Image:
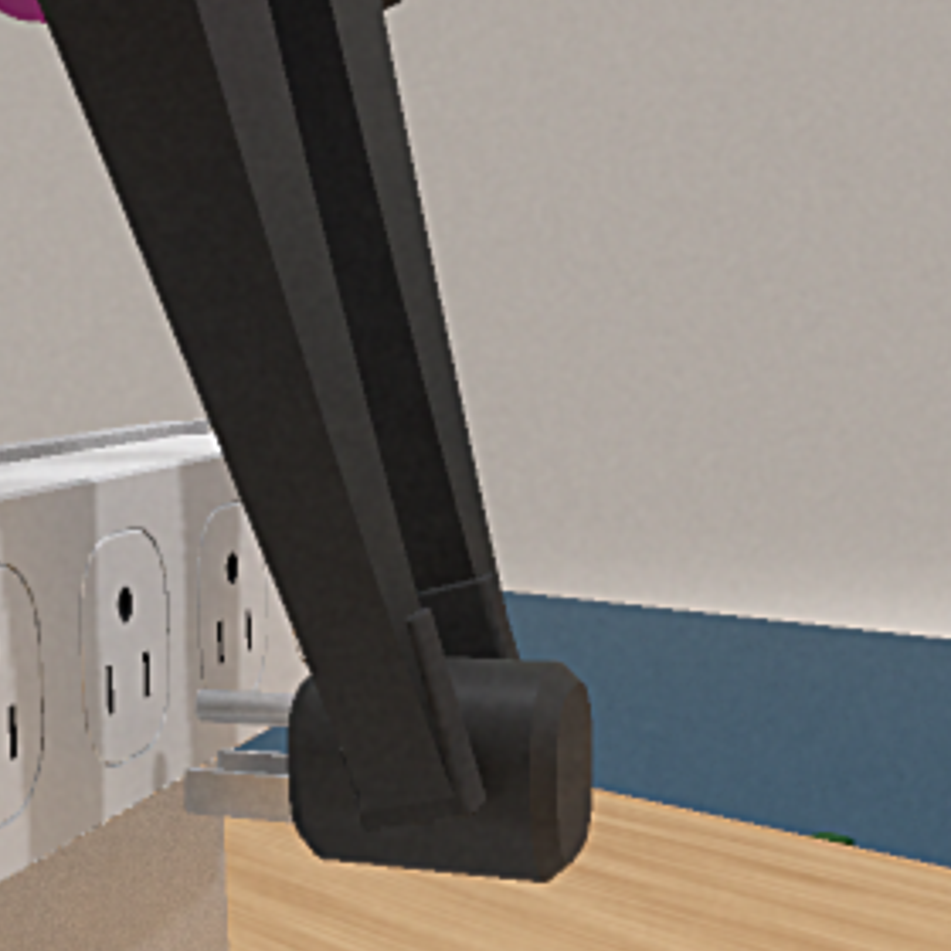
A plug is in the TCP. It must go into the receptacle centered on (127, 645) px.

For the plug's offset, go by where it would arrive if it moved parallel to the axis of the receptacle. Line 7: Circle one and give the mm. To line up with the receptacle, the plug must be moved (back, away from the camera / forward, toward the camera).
Forward, toward the camera, 13.7 mm

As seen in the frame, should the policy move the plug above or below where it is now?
Above

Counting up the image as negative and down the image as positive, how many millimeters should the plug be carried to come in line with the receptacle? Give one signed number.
-13.5 mm
